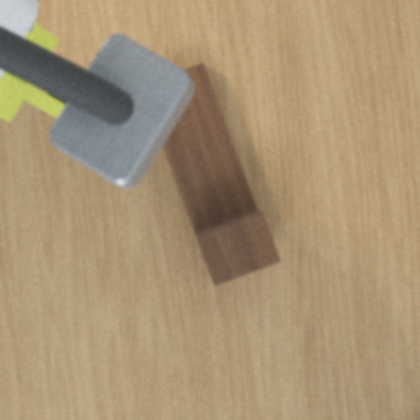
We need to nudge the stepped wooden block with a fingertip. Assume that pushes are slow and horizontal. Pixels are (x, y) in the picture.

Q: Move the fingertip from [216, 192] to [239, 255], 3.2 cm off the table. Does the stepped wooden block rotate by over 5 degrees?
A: No
